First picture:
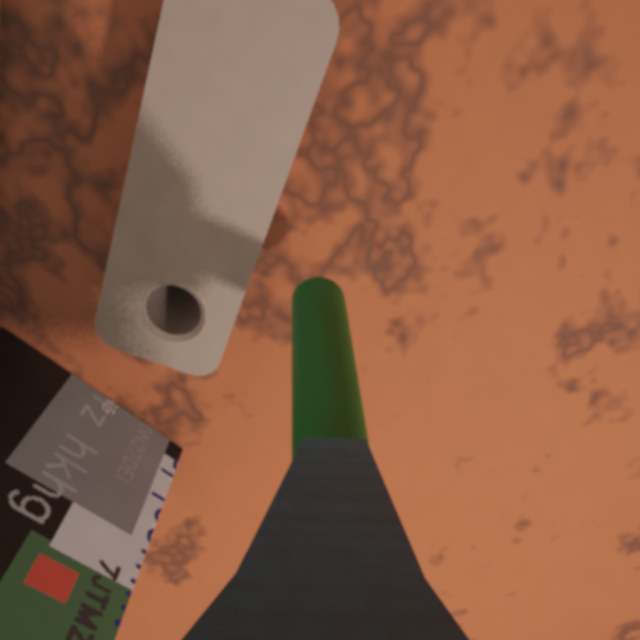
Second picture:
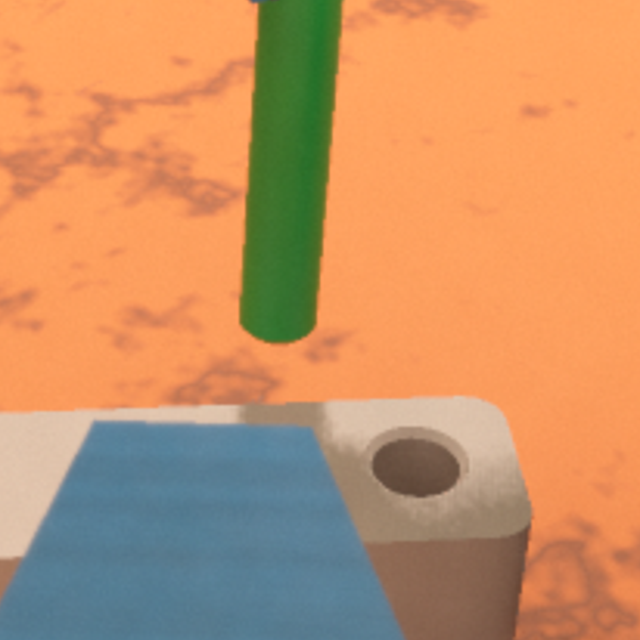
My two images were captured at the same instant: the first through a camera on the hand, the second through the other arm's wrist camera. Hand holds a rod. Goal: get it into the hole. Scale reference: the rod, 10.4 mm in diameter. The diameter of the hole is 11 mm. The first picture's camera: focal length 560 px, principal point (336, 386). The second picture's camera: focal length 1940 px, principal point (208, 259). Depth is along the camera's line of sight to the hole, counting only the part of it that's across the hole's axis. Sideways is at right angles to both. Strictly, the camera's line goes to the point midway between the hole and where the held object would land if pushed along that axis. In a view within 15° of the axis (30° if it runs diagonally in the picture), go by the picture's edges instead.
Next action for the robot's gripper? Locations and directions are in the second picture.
Swing the rod's back end 5 degrees toward the camera, pivoting on its leading end. Shift the rod 19 mm right and 23 mm toward the camera. Then push it straight in.
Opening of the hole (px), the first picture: (172, 312)
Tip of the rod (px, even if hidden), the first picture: (318, 298)
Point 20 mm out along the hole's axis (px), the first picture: (144, 363)
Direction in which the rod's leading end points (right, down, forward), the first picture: [-0.07, -0.60, 0.80]
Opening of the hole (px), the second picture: (416, 461)
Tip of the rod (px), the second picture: (276, 328)
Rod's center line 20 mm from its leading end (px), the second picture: (286, 198)
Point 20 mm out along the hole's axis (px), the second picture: (428, 334)
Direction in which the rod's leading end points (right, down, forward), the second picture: [-0.04, 0.86, 0.52]
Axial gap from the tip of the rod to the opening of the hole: 2 mm
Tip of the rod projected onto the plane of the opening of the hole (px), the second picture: (276, 338)
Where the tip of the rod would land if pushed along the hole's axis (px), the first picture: (318, 295)

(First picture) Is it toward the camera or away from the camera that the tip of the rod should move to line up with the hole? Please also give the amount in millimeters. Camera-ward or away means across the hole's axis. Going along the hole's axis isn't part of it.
14 mm away

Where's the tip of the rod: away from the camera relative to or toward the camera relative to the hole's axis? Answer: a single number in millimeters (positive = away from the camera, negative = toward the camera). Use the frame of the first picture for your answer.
-14

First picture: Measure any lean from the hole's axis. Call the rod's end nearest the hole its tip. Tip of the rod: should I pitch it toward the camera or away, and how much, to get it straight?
Away, 3°
